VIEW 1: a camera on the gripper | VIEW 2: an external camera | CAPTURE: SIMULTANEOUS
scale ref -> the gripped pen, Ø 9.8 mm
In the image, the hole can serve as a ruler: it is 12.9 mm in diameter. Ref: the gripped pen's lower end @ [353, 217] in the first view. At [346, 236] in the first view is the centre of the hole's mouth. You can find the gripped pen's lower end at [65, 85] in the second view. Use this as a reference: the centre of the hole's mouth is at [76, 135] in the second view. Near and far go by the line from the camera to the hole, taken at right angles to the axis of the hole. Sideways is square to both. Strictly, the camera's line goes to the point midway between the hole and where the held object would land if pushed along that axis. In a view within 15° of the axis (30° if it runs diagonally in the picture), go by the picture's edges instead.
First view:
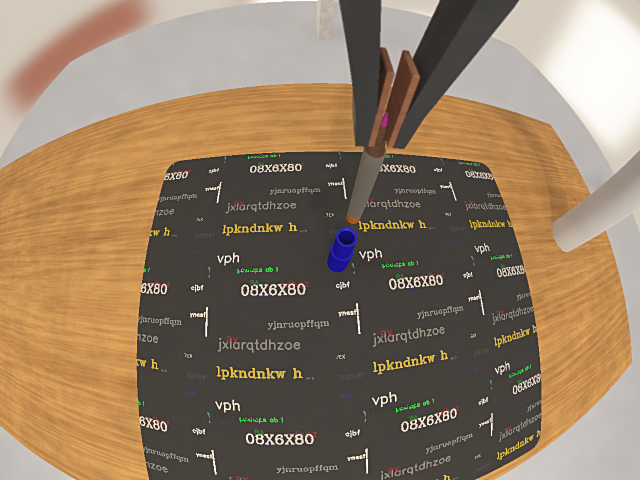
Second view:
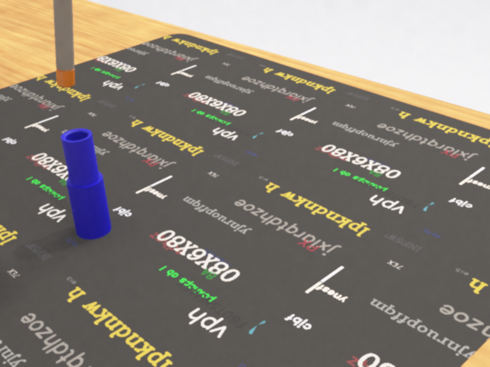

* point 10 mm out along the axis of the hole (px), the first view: [348, 231]
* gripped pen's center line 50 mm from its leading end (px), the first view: [364, 184]
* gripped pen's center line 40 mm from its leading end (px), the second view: [63, 14]
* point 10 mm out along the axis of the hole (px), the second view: [73, 119]
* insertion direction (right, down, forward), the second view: [0.04, 0.86, 0.51]
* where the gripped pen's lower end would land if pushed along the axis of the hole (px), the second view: [75, 135]
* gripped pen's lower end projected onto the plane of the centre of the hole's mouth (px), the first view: [346, 235]
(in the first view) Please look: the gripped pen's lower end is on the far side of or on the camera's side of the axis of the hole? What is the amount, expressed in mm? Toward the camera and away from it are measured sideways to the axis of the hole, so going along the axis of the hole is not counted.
far side, 0.8 mm
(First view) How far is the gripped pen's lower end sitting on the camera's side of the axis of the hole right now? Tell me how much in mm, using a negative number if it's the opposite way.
-0.8
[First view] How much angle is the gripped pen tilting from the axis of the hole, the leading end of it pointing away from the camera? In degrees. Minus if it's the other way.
7.6
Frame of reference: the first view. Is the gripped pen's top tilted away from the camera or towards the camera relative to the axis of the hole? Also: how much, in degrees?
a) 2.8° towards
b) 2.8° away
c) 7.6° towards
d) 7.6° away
c
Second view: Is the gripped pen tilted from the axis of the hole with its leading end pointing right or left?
left
